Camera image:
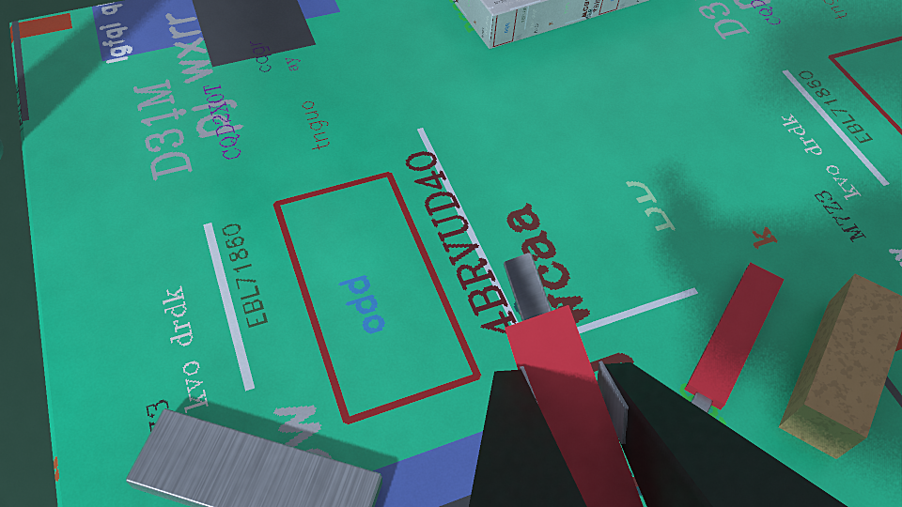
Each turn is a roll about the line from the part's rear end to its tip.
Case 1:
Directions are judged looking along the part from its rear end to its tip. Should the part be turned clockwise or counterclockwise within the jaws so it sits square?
clockwise
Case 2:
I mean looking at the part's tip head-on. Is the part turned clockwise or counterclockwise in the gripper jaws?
clockwise
